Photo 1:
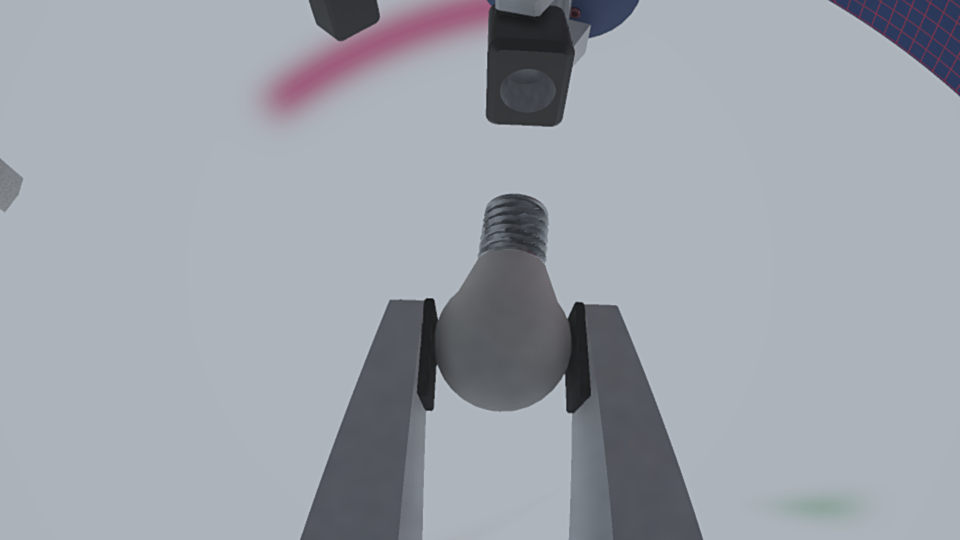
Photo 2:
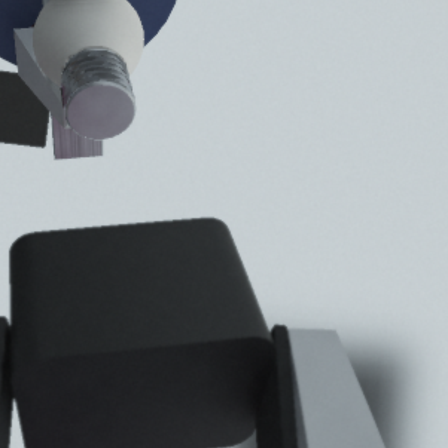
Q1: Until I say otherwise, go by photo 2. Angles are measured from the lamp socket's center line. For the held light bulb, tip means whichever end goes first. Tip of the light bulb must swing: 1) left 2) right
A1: 2

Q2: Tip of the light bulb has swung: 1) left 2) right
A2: 1

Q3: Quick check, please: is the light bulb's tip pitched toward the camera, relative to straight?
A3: No

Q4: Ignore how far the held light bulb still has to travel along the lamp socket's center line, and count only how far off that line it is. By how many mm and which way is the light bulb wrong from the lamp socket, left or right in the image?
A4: 2 mm right

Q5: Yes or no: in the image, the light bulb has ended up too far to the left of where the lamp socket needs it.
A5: No

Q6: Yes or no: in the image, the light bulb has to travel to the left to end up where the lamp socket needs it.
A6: Yes

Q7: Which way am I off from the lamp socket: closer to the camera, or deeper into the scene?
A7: Closer to the camera.
